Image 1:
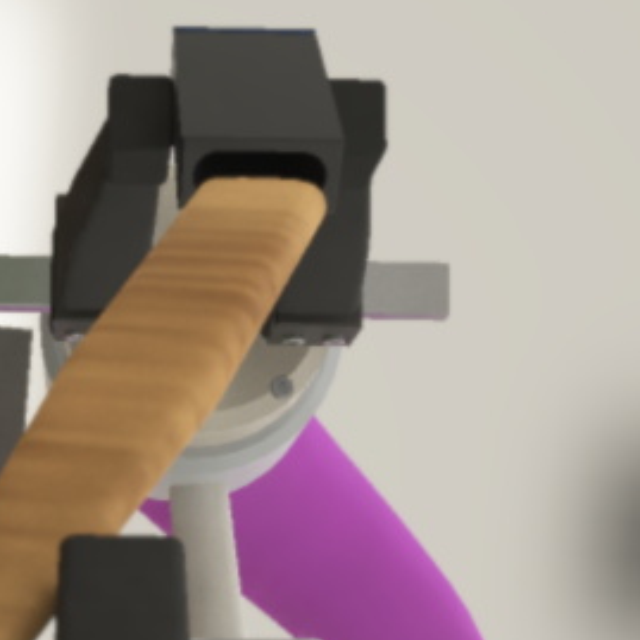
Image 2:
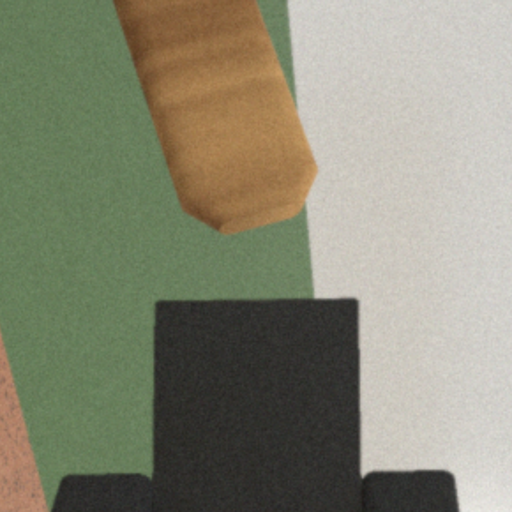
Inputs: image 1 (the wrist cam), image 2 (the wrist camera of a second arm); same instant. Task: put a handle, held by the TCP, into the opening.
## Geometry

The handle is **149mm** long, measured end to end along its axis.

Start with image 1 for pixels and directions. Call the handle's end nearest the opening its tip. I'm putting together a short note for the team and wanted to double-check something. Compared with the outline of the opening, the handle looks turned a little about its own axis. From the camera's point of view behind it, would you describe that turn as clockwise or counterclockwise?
Counterclockwise
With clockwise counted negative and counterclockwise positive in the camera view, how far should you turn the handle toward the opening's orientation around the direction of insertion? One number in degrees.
-7°
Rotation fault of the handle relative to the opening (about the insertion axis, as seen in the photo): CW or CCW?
CCW
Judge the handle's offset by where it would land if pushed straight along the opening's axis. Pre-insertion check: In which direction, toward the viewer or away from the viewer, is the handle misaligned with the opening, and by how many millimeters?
Toward the viewer, 4 mm
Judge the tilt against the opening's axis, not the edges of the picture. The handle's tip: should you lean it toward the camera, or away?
toward
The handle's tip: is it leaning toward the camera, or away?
away
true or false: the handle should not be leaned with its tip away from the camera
true
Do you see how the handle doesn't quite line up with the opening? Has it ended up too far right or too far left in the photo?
It's ended up too far right.
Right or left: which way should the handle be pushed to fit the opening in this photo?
It should be pushed to the left.
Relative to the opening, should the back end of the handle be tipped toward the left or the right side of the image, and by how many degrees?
Toward the right side, 16 degrees
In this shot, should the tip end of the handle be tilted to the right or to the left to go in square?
It should be tilted to the left.
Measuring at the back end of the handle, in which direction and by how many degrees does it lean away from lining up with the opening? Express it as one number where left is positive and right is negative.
+16°
